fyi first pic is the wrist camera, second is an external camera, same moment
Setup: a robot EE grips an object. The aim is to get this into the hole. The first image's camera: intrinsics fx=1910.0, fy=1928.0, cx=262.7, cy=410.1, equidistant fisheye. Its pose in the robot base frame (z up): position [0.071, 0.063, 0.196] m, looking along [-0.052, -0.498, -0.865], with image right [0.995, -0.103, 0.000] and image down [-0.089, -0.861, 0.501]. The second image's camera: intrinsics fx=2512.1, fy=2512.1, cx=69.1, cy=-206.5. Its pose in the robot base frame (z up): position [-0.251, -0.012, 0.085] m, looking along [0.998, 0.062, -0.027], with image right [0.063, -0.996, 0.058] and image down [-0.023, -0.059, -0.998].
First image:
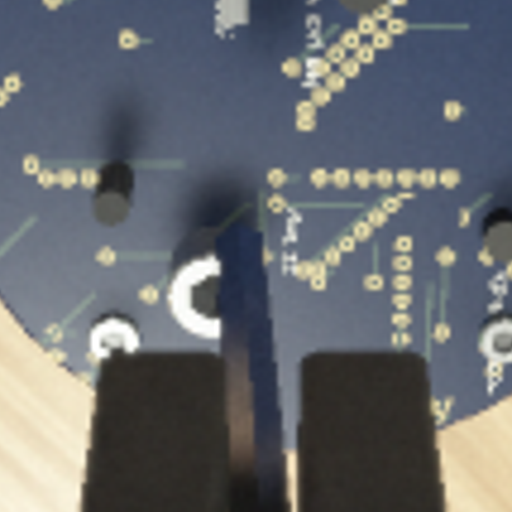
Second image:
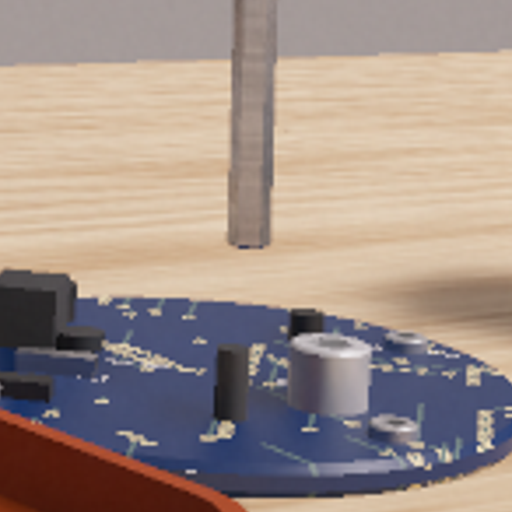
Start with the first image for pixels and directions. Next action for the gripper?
Tilt the object's rear end 2° left and 2° to the far side, pivoting on its tip. Twist it 5° clockwise, as seen from its rear end. Move the object 2.6 mm left and 11.1 mm to the far side. Then guide it straight in.
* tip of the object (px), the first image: (240, 246)
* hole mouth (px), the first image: (213, 297)
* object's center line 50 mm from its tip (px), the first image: (260, 504)
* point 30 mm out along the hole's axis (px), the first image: (205, 442)
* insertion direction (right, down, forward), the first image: [0.00, -0.50, 0.87]
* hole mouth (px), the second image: (330, 343)
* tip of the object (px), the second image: (248, 245)
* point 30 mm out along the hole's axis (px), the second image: (345, 98)
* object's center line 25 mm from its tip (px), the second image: (254, 44)
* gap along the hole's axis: 10.4 mm
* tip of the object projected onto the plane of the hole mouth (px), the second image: (243, 328)
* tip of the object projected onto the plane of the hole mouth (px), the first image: (241, 204)

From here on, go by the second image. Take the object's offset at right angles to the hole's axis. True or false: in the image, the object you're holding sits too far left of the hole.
True

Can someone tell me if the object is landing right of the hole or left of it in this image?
It's landing left of it.

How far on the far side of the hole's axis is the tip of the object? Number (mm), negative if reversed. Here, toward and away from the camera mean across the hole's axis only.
3.8

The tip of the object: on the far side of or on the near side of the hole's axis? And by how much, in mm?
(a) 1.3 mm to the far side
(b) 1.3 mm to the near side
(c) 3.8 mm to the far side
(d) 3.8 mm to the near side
c
